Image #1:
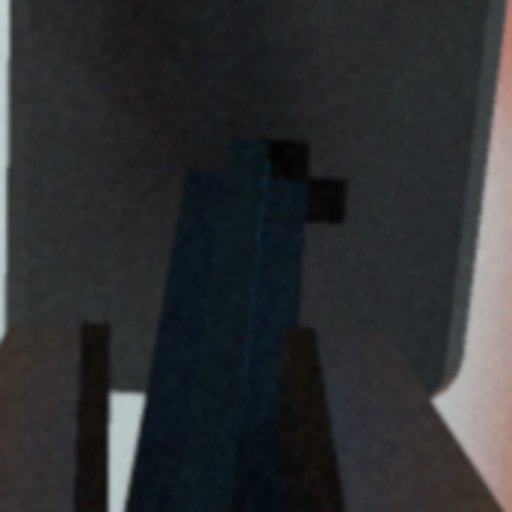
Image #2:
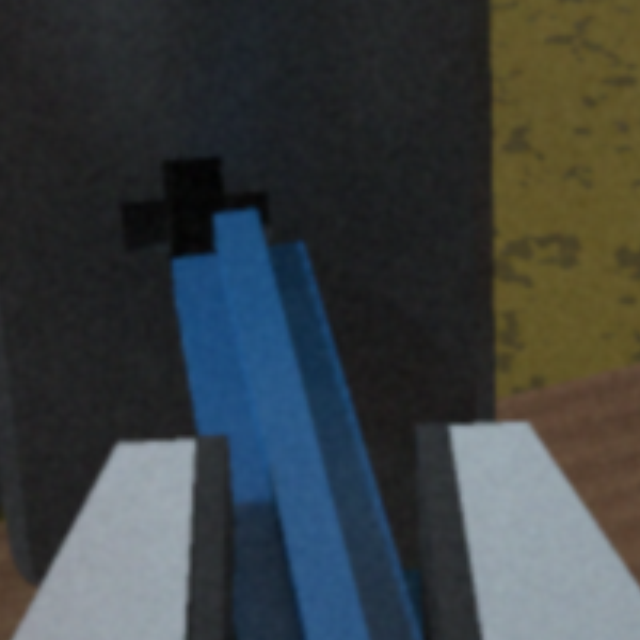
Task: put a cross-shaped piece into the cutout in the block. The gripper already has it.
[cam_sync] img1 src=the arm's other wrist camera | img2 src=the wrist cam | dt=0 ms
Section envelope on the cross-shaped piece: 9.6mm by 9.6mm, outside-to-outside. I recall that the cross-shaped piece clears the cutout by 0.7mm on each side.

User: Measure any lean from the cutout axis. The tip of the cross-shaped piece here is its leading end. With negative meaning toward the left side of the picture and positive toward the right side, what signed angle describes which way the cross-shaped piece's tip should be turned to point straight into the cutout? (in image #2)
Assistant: +6°
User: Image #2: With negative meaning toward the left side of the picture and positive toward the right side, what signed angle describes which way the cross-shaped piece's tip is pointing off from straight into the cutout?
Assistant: -6°
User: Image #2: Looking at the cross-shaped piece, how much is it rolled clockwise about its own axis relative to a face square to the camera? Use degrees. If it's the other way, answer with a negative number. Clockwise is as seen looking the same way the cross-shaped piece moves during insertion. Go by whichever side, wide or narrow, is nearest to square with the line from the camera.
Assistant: 8
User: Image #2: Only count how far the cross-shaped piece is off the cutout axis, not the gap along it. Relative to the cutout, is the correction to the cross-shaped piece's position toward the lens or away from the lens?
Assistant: Toward the lens
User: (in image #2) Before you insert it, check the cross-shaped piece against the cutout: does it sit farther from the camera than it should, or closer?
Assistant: Farther
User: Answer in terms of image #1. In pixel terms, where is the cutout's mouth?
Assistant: [279, 198]
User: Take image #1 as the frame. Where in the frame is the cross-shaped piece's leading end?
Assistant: [246, 188]
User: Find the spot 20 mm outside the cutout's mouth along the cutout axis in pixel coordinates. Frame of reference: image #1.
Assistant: [291, 373]
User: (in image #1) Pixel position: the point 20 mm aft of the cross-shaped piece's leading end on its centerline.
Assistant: [224, 363]
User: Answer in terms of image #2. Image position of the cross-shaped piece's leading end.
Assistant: [238, 265]
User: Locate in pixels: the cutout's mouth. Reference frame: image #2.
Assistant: [196, 222]
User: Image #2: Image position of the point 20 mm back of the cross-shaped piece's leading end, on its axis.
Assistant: [281, 450]
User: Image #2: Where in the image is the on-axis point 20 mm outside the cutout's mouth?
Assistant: [201, 402]
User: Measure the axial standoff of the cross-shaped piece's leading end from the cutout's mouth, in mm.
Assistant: 2.3
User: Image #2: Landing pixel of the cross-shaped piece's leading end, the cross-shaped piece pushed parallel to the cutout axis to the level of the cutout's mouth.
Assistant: [237, 246]
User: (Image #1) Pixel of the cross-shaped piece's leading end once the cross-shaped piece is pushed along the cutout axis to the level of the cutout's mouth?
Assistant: [246, 171]
